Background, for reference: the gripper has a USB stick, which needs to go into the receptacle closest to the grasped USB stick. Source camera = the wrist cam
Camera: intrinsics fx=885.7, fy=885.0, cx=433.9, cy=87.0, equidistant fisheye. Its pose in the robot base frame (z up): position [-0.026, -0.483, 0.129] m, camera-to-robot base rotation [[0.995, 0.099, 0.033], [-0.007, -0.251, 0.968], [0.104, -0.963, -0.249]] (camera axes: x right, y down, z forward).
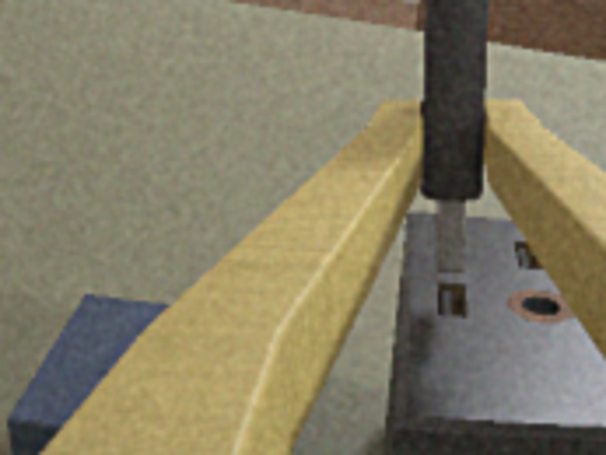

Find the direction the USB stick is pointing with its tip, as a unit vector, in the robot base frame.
[0.08, -0.18, -0.98]
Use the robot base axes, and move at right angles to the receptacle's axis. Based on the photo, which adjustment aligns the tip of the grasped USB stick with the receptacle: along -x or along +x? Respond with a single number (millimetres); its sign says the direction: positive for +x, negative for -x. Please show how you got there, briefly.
Move right ≈ 1.3 mm, along [1.00, -0.08, 0.00]
Move farther from the camera ≈ 2.7 mm, along [0.08, 1.00, 0.00]
x: 1.3 × 1.0 + 2.7 × 0.08 = 1.5 mm
Answer: 1.5
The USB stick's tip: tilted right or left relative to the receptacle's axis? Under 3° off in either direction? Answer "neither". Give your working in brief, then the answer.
Tip at [449, 263]
30 mm back along its center line: [454, 84]
If it were straight, that would be at [470, 90]
The difference has a component of 17.3 px left
At about 6.27 px/mm, that's 17.3 / 6.27 = 2.8 mm
Its back end leans asin(2.8 / 30) = 5° that way, so its tip points right
Answer: right
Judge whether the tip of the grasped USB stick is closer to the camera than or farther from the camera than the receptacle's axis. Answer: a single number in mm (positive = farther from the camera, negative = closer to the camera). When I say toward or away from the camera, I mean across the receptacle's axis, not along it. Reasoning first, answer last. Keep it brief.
Tip at [449, 263], receptacle at [452, 299]
Gap along the axis ≈ 8.2 mm
Pushed straight in, it lands at [443, 305]
Its miss has a component of 7.3 px closer to the camera
Scale that way ≈ 2.72 px/mm
Offset = 7.3 / 2.72 = 2.7 mm
Answer: -2.7
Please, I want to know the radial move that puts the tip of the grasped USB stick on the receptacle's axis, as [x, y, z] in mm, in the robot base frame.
[1.5, 2.6, 0.0]
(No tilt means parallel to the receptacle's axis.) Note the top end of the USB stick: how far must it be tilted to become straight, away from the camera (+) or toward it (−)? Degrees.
-10°
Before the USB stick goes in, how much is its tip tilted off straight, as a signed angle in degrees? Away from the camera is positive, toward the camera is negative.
-10°
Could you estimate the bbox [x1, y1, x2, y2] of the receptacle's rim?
[437, 281, 468, 318]
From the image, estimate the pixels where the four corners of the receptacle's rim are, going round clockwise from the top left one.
[437, 281], [465, 284], [468, 318], [438, 315]
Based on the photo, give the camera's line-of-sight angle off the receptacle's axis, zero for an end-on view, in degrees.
62°
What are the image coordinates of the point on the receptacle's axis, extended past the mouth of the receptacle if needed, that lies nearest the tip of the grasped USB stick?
[457, 257]
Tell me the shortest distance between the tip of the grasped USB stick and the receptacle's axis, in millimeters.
3.0 mm
